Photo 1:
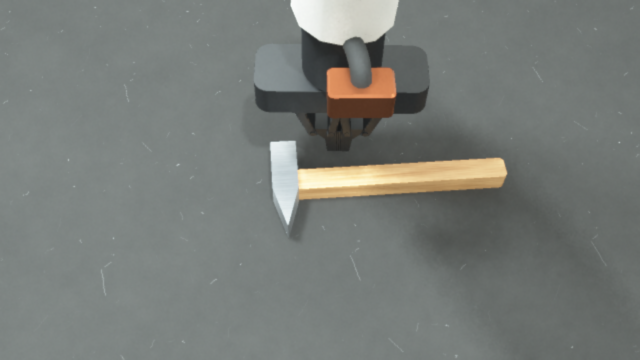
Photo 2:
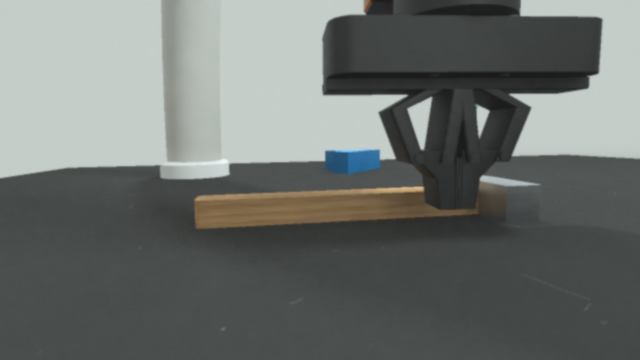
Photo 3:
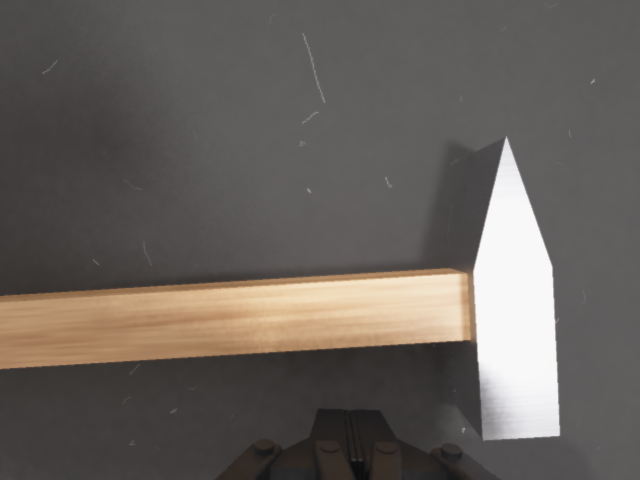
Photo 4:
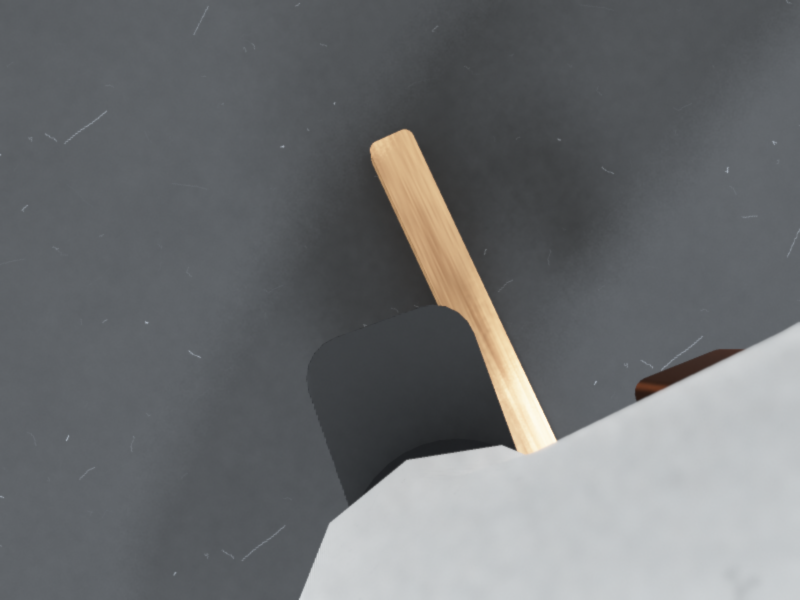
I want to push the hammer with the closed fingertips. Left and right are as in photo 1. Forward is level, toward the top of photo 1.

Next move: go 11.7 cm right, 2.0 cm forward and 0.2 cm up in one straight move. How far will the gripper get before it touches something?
All the way
